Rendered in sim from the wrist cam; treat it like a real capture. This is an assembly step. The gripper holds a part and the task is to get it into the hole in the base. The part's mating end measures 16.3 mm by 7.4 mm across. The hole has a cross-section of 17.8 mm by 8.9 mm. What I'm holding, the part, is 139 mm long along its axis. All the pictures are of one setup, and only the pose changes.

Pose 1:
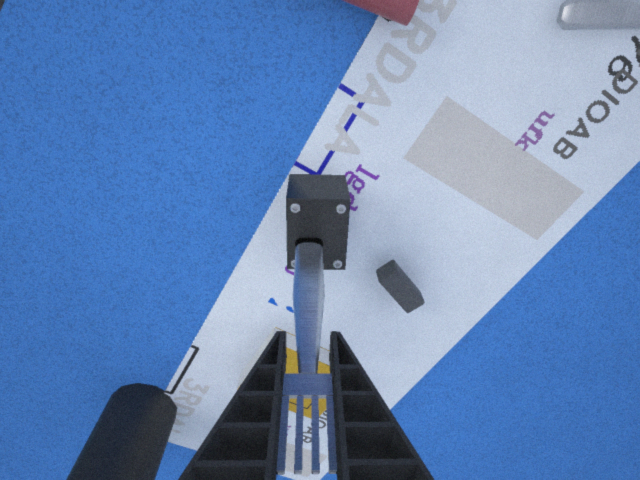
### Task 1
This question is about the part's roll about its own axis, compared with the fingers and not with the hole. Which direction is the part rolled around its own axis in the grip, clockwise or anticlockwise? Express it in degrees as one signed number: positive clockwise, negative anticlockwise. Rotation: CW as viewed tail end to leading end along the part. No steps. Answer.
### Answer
0
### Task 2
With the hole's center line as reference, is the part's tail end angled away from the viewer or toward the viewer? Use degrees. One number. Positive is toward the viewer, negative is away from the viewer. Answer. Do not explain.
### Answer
0
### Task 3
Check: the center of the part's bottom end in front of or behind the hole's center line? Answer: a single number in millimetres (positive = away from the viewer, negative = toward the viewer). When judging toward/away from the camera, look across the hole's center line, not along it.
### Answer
0.0
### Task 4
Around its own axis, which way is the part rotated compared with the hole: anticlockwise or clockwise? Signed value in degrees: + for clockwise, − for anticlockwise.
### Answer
0
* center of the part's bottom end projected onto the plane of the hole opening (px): (309, 243)

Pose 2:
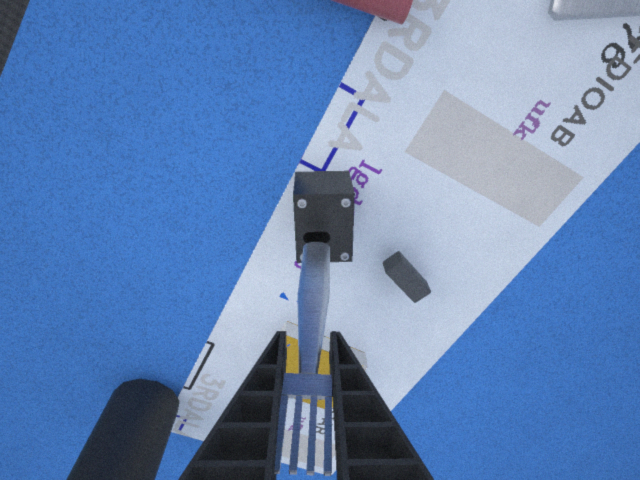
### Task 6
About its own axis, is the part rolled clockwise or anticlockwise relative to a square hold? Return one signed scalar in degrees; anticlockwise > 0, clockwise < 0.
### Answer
0
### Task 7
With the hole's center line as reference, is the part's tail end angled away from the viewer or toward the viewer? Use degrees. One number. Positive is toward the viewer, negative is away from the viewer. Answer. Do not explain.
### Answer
0
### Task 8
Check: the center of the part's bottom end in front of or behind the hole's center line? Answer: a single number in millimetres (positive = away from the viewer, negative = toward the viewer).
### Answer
-2.0
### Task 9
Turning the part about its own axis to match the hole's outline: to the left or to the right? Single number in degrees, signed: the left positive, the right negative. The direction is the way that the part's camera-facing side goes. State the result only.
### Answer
+2
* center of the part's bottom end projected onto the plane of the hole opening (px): (316, 235)

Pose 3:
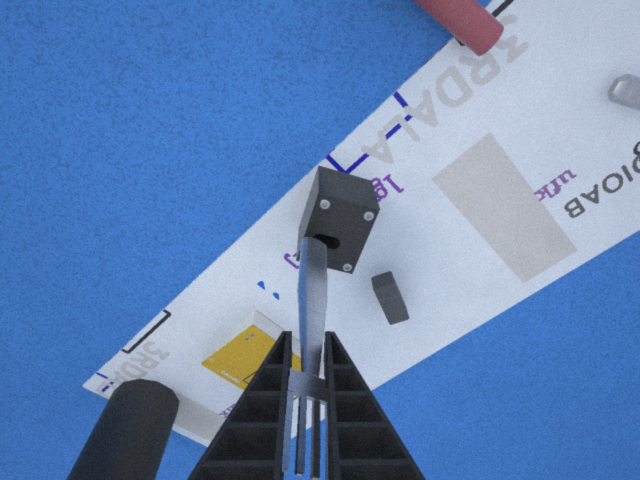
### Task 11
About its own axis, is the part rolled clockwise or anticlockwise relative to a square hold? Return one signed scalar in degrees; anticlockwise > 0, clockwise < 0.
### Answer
-25
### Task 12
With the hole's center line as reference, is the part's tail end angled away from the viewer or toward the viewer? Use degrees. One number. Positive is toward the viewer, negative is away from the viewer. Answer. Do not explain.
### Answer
+1
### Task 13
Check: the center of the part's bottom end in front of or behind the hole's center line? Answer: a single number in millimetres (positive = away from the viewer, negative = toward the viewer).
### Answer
-0.3
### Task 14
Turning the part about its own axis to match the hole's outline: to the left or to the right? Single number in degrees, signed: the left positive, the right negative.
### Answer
+10
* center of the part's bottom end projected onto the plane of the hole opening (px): (314, 241)

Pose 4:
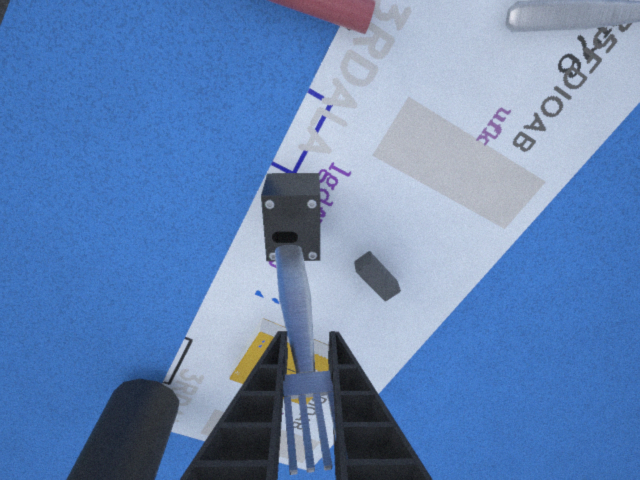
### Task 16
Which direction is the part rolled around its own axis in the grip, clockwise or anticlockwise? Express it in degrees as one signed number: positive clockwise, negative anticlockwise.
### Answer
0
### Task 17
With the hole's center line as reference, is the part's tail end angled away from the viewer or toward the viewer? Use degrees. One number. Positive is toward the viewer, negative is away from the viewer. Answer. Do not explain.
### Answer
+2
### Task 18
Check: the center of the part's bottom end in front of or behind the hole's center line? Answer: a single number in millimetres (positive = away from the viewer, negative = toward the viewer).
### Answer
-5.6
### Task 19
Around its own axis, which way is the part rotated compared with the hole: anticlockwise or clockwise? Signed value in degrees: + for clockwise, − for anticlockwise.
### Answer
+2
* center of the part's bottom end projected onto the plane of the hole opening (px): (289, 230)

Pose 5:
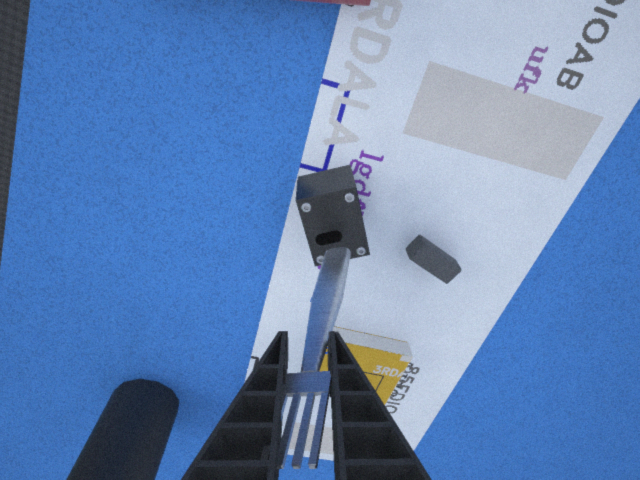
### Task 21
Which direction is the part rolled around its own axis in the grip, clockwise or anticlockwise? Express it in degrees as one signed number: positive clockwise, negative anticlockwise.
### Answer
-15
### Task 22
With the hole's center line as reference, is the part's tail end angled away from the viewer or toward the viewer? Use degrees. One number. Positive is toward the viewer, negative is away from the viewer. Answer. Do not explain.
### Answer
+3
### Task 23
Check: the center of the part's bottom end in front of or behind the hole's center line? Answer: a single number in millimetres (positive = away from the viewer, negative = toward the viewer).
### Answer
+2.9
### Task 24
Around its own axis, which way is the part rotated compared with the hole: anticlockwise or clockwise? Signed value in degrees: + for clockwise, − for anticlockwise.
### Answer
0
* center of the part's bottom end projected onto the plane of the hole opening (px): (337, 241)

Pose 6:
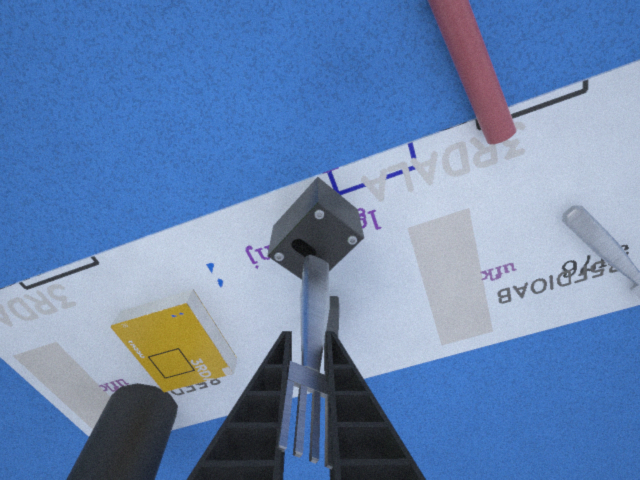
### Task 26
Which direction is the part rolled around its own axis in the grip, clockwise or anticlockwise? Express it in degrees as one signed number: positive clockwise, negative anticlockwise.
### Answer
+25
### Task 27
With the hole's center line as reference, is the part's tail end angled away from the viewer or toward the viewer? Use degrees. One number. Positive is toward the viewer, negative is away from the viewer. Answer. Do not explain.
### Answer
+8
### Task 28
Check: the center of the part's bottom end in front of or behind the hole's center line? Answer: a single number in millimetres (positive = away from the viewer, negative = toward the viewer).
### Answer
+6.7
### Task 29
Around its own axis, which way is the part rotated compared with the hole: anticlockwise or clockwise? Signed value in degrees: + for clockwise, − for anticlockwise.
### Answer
-14
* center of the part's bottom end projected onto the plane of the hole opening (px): (316, 258)

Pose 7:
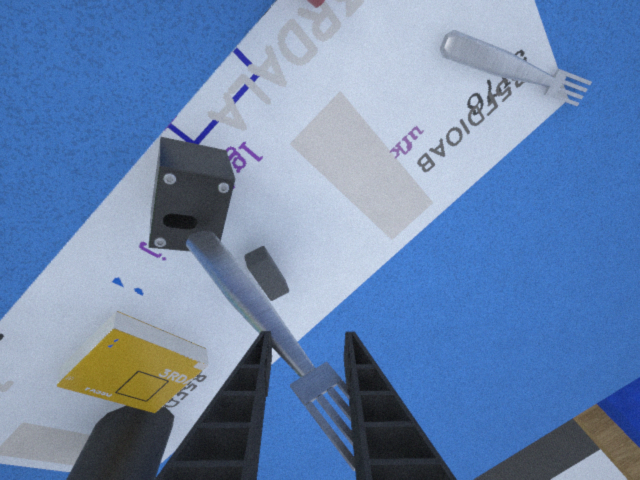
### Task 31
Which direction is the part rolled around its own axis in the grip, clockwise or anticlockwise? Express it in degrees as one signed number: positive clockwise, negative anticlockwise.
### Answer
+8
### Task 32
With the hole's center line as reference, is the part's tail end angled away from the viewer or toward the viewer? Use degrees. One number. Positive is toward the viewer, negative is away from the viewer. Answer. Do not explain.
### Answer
-5
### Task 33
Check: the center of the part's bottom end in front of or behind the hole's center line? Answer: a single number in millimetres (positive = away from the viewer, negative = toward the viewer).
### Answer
+5.0
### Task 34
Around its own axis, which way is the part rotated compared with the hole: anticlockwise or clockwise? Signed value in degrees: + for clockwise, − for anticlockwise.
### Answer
-14
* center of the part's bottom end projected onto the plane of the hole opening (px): (196, 228)
